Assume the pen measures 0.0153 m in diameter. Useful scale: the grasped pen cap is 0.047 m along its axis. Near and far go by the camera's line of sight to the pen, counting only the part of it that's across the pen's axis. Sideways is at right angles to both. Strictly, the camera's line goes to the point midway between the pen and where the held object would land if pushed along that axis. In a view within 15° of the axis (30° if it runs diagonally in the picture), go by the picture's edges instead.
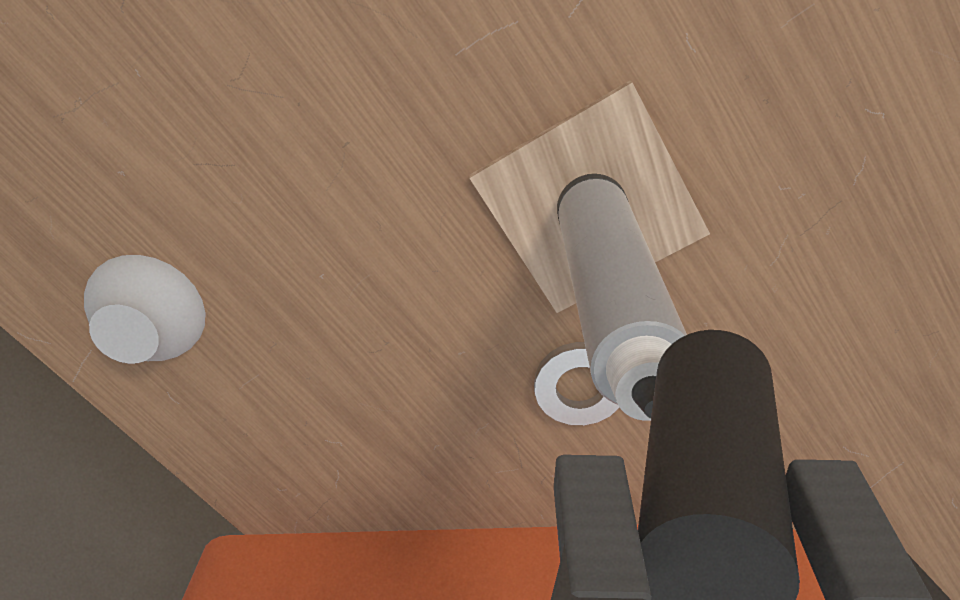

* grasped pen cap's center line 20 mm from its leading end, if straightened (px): (746, 450)
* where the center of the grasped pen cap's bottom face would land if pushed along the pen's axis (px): (707, 365)
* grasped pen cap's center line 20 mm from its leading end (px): (713, 445)

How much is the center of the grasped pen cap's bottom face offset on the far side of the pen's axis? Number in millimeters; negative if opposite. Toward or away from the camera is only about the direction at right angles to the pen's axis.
-6

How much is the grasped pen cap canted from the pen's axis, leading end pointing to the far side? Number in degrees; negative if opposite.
7

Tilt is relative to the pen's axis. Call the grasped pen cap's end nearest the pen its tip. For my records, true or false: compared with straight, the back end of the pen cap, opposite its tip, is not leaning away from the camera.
True
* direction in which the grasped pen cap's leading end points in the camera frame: [0.26, -0.43, 0.86]
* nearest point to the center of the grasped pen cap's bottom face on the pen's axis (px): (661, 423)
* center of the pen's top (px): (656, 409)
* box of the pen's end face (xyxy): [644, 399, 669, 419]

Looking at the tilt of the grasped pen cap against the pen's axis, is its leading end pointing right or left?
right

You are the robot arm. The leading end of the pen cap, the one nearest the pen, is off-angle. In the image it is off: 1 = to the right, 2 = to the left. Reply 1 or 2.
1
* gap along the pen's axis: 4 mm
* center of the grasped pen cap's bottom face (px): (713, 377)
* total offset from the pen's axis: 13 mm
